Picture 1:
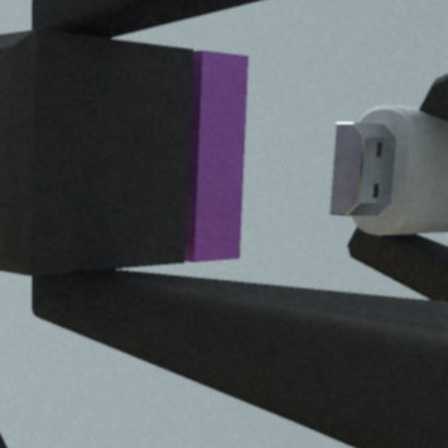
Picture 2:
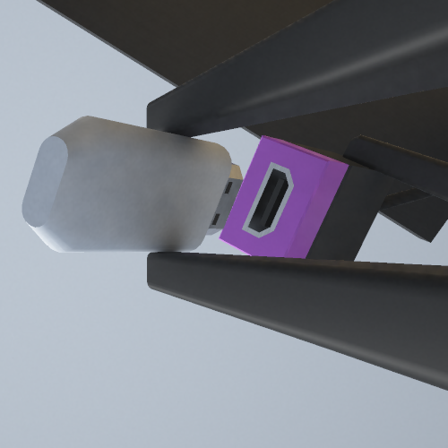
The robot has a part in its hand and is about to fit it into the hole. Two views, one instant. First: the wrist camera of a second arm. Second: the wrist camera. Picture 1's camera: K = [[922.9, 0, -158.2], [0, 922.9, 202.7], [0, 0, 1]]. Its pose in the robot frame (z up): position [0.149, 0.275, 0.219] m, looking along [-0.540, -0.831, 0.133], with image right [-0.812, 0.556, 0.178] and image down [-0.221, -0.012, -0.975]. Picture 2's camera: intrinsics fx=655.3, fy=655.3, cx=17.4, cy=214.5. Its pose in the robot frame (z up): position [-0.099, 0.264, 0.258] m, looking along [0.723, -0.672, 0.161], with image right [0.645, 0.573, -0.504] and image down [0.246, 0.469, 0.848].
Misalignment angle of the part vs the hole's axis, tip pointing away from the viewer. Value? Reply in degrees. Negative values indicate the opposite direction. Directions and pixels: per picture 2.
2

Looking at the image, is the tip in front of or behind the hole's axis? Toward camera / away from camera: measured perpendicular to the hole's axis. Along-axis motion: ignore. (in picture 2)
in front

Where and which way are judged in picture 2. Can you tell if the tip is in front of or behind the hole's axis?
in front
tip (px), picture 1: (346, 169)
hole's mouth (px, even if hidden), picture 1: (190, 157)
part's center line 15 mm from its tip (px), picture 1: (399, 170)
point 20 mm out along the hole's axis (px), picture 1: (273, 158)
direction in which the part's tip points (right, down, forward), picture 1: [-0.85, 0.00, -0.53]
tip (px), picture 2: (223, 200)
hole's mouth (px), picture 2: (269, 202)
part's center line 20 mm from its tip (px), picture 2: (162, 194)
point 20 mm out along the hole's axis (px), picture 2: (221, 197)
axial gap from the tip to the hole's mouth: 29.3 mm
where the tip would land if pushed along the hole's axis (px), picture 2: (296, 207)
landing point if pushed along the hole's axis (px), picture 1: (229, 168)

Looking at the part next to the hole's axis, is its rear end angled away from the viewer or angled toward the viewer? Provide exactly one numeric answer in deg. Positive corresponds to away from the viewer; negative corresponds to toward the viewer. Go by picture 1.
-2
